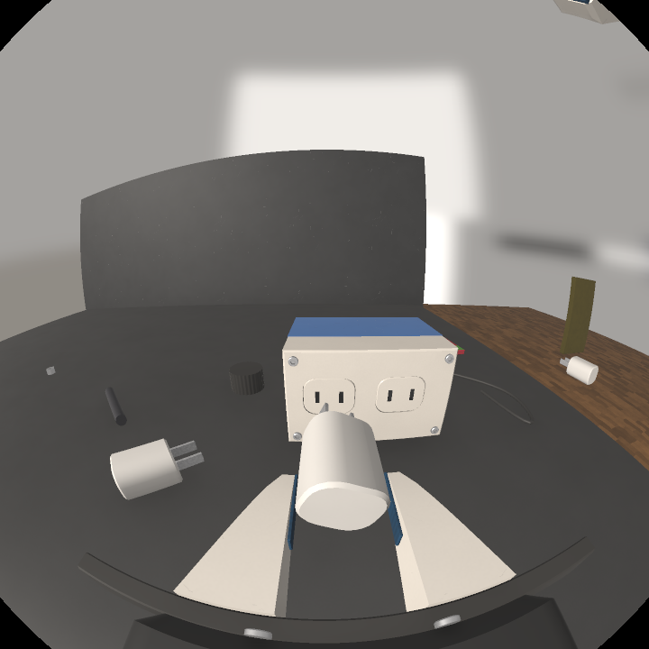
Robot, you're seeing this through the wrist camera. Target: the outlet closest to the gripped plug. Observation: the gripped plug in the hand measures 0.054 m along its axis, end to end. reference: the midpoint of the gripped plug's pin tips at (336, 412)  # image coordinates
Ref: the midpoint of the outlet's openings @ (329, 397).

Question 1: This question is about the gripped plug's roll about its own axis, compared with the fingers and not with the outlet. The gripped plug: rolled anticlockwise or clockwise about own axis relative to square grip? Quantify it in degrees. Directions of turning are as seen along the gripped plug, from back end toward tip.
25° clockwise
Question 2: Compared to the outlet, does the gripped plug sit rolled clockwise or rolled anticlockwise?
clockwise
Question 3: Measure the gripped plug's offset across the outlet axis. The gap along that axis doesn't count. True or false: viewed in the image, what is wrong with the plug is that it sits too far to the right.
True
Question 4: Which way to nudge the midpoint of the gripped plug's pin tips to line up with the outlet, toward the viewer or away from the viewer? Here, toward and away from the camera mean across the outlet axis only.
away
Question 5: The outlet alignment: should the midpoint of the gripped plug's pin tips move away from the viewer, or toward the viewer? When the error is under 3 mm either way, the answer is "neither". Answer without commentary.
away
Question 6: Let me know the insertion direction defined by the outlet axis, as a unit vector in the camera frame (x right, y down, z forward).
[0.00, -0.26, 0.97]
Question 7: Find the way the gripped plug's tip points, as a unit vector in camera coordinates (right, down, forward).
[0.00, -0.26, 0.97]
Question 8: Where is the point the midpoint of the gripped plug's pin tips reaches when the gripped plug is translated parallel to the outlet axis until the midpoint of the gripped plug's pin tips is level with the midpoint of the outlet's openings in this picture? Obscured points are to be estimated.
(334, 389)
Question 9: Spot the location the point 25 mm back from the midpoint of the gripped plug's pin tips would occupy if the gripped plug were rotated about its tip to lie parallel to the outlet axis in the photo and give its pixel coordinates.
(339, 449)
